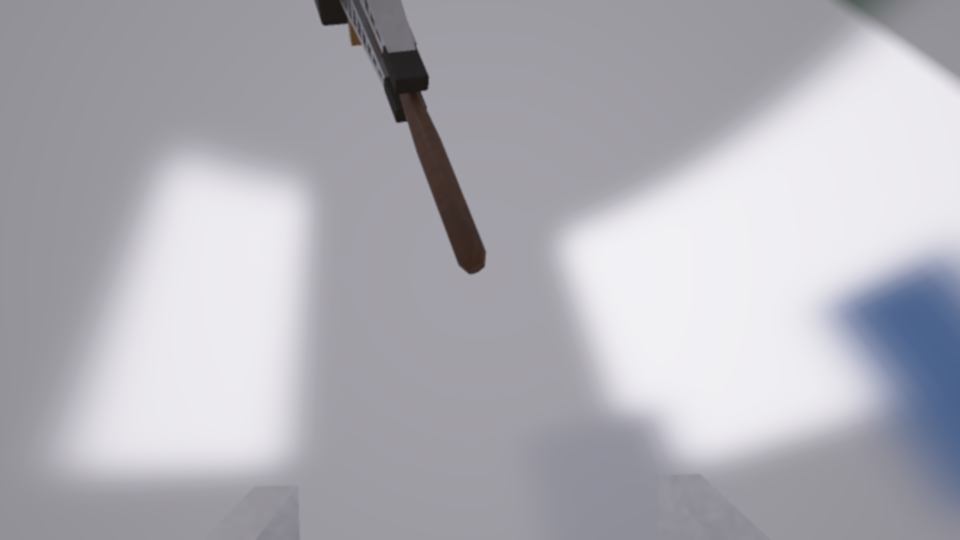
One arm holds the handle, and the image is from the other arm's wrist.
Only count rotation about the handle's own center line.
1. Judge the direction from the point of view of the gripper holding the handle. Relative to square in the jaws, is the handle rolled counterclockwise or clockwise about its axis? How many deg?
counterclockwise, 28.4 degrees
